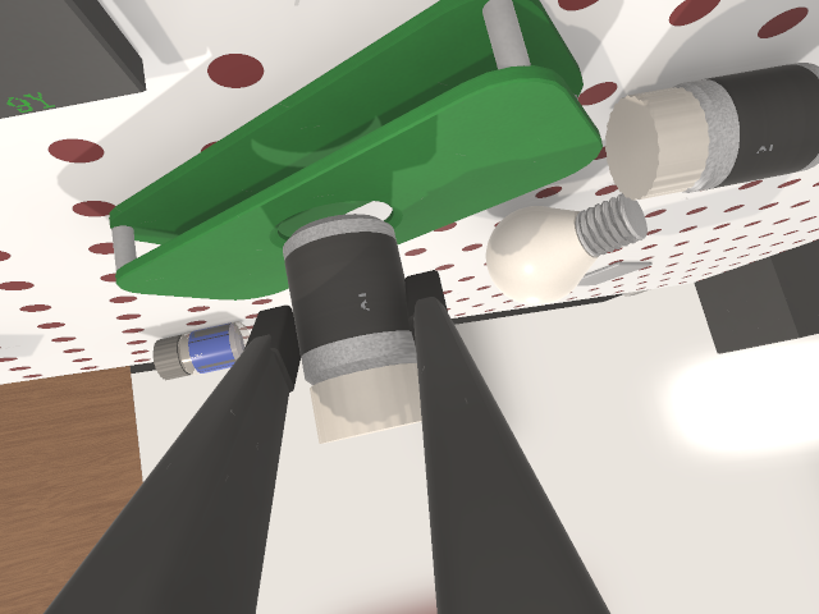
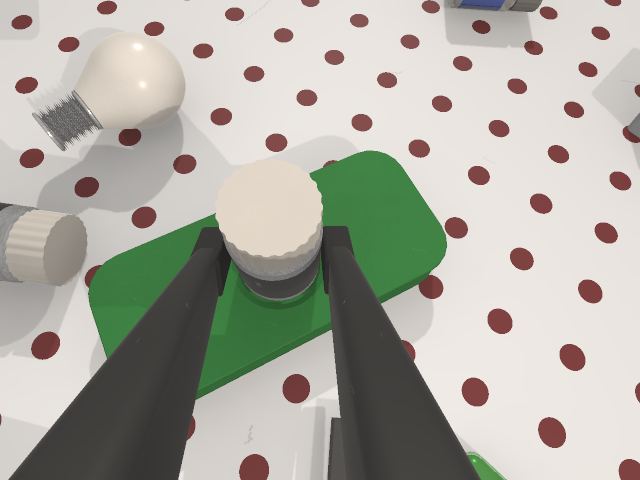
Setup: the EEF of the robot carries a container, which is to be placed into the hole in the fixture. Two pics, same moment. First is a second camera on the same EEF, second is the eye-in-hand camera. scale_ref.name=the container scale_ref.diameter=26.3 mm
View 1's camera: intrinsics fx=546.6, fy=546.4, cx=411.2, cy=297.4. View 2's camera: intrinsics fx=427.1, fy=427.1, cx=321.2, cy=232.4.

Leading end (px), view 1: x=337, y=234
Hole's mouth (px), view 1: x=337, y=229
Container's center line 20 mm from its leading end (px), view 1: x=353, y=315
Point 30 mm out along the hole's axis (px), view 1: x=361, y=352
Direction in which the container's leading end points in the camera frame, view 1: [-0.21, -0.95, 0.23]
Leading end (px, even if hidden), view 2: x=279, y=262
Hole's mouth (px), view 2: x=279, y=262
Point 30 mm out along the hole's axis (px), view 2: x=274, y=227
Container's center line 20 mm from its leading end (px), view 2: x=275, y=242
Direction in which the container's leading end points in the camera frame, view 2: [-0.04, 0.35, 0.94]
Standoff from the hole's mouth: 0.15 cm
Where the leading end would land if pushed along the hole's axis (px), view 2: x=279, y=264
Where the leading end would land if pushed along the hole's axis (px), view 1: x=336, y=228
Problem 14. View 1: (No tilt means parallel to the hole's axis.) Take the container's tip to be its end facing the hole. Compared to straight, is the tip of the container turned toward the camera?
No
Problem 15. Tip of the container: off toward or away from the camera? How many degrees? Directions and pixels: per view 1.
Away, 2.1°
